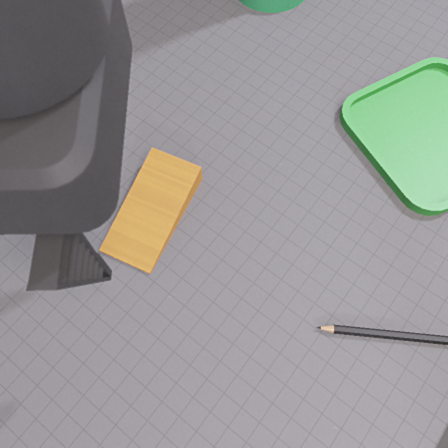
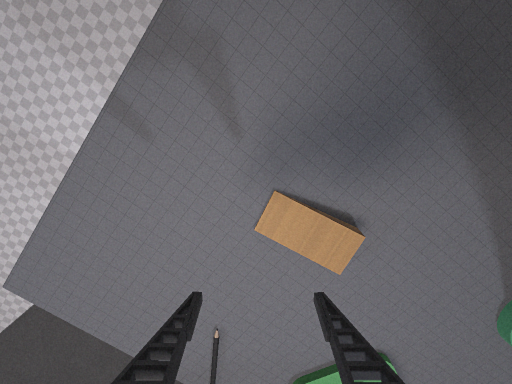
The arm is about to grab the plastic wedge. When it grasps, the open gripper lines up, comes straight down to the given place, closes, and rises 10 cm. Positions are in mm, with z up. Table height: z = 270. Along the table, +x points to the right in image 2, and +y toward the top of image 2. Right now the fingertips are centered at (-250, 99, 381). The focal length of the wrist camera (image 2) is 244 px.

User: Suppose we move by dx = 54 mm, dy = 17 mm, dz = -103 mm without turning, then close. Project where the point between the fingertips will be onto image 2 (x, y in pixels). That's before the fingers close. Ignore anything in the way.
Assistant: (310, 211)

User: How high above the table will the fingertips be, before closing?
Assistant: 7 mm

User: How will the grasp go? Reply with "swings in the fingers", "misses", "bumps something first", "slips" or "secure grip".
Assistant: slips
